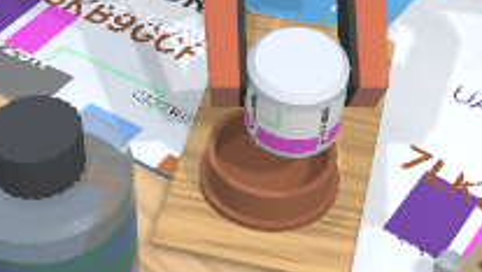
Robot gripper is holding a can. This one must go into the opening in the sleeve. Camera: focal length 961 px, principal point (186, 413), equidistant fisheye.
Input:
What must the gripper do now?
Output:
Swing the can's rear end 10° away from the viewer, pivoting on its leading end. Move the can 4.7 mm to the left and 5.3 mm toward the viewer. Then push it straight in.

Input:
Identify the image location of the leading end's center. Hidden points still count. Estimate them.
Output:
(292, 122)

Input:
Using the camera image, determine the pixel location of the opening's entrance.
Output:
(272, 148)

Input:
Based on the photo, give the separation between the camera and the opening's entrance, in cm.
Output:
27.0 cm

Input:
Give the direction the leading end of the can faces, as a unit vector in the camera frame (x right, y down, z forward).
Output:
[0.03, 0.32, 0.95]

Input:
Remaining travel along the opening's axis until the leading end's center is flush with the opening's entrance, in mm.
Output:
5.9 mm

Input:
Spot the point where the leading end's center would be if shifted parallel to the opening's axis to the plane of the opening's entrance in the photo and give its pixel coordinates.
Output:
(290, 137)
